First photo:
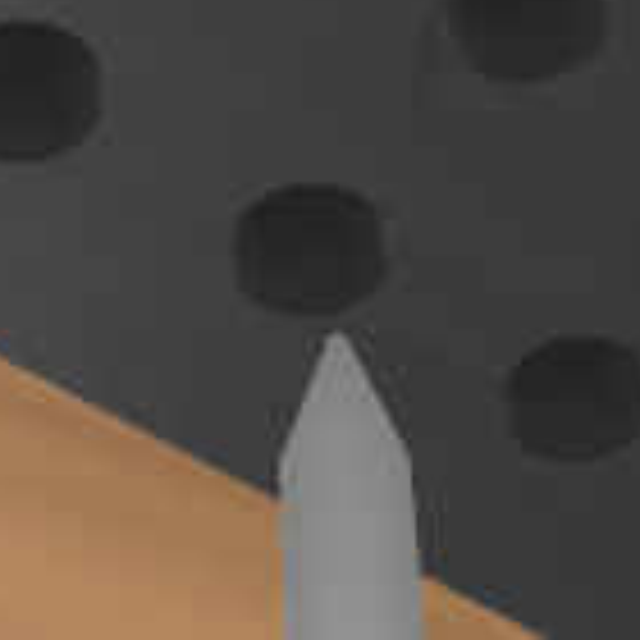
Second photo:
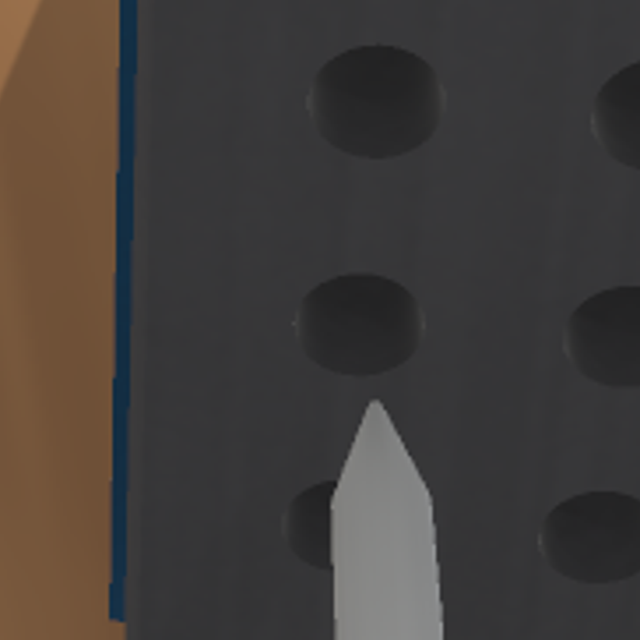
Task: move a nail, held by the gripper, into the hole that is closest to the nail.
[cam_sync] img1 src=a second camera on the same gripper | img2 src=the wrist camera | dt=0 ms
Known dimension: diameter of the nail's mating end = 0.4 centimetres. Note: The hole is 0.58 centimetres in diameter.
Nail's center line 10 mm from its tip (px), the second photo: (385, 581)
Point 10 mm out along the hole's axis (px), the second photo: (364, 498)
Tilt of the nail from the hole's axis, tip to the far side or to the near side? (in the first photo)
Far side
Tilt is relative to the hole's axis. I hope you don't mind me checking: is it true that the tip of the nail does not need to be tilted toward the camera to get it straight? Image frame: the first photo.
No
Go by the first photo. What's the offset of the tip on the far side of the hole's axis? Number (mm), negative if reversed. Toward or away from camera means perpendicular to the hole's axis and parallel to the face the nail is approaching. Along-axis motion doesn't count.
0
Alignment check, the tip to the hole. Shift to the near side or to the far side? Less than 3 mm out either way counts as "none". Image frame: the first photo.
none
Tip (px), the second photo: (375, 407)
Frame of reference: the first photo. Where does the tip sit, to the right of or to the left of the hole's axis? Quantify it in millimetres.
Right, 1 mm
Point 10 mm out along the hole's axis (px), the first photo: (336, 470)
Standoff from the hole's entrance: 5 mm
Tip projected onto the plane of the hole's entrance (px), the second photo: (372, 329)
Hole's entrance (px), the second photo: (359, 325)
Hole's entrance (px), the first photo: (309, 251)
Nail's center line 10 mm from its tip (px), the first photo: (350, 566)
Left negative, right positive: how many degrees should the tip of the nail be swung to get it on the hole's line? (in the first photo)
-3°
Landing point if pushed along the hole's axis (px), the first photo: (323, 242)
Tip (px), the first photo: (337, 340)
